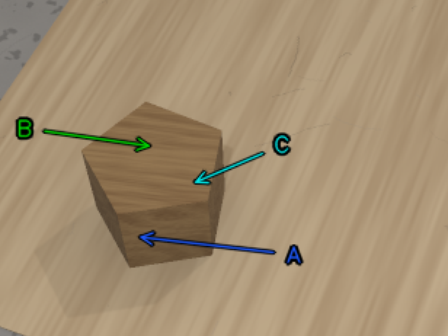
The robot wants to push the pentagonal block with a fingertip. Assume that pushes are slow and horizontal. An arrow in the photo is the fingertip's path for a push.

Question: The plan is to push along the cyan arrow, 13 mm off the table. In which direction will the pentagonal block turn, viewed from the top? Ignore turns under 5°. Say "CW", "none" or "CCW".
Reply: none
